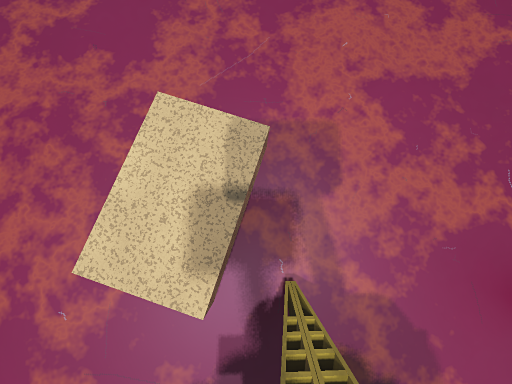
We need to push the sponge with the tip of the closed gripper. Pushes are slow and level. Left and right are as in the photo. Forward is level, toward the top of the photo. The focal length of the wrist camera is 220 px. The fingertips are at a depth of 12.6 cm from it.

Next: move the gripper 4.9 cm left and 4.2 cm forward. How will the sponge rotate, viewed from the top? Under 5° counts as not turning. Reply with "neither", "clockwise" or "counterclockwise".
neither

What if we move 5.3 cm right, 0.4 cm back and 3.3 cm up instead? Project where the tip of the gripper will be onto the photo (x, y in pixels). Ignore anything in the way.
(426, 318)
